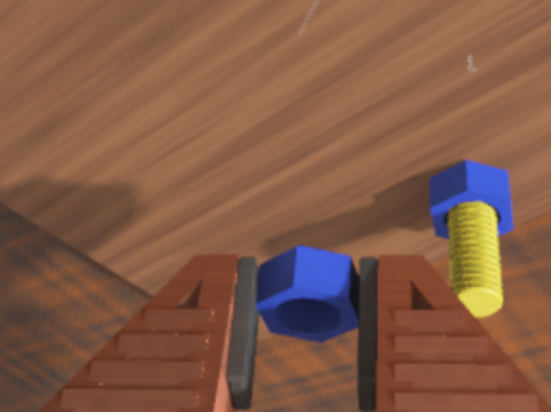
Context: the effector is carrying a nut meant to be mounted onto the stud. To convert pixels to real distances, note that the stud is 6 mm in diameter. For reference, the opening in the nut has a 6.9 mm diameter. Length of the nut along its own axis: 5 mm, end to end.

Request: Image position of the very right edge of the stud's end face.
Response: (502, 304)

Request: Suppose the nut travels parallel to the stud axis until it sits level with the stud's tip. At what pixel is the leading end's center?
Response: (314, 224)

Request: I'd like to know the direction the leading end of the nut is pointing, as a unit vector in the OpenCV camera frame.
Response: [0.07, -0.80, 0.60]

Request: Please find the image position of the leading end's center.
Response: (311, 272)

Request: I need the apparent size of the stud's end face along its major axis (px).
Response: 51

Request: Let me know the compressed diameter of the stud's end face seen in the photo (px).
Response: 28

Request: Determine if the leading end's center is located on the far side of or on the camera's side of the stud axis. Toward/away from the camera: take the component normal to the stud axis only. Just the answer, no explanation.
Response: camera's side

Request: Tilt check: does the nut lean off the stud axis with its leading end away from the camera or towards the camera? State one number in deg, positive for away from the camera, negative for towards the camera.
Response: -3

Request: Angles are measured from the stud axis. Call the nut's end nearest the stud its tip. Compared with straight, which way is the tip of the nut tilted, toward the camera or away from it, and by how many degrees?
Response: Toward the camera, 3°

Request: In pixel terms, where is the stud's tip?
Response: (476, 303)
